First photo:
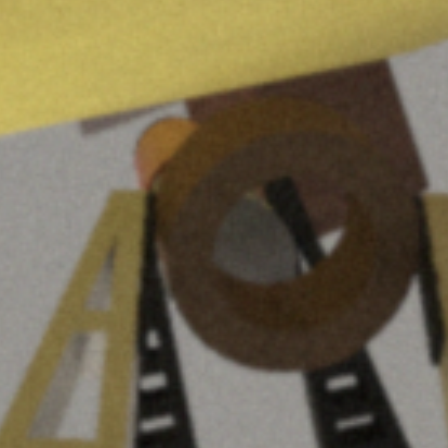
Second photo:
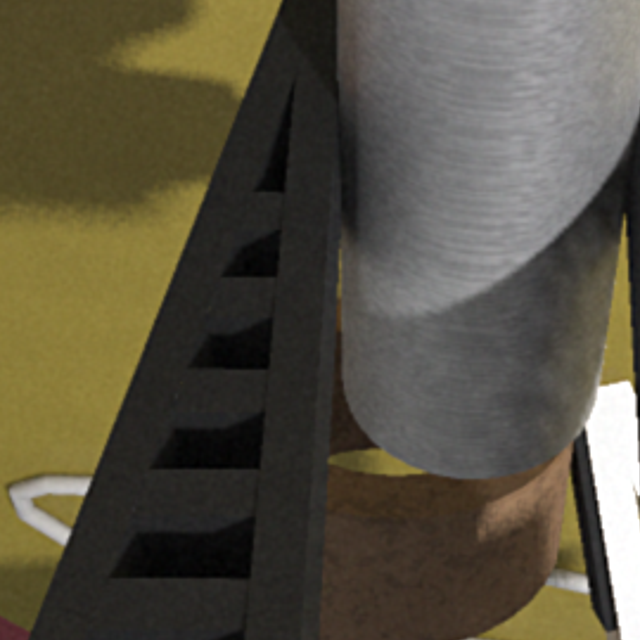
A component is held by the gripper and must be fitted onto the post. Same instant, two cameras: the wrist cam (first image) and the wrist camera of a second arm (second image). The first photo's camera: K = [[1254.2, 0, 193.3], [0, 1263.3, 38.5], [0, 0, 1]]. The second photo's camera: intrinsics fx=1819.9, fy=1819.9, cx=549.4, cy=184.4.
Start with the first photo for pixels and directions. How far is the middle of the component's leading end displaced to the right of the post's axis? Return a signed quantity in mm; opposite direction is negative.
4.2

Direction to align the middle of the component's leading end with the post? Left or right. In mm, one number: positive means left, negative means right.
4.2

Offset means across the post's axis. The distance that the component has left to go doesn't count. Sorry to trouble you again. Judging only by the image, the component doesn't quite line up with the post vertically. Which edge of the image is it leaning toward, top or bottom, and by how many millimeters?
Top, 9.0 mm

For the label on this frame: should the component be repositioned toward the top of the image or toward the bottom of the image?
Bottom

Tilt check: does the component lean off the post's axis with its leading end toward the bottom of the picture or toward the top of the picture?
up

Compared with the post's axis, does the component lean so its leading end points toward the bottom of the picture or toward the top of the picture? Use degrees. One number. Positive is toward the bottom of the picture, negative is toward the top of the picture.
-15

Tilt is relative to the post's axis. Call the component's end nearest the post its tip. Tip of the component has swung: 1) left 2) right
1
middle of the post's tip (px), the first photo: (228, 264)
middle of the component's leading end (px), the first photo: (271, 210)
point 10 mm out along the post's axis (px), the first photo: (235, 278)
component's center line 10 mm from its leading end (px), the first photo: (289, 243)
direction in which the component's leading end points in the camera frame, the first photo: [-0.15, -0.25, 0.96]
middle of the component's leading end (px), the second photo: (390, 396)
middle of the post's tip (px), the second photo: (471, 372)
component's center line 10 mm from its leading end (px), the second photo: (384, 493)
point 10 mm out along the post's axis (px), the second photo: (466, 454)
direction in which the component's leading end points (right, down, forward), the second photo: [0.10, -0.86, -0.50]
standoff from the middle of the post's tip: 13.3 mm
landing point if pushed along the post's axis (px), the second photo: (392, 287)
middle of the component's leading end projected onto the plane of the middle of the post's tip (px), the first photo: (259, 197)

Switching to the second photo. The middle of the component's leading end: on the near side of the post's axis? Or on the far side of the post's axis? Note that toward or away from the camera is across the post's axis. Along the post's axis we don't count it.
far side

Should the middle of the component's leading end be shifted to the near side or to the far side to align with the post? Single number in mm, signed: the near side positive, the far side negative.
7.8
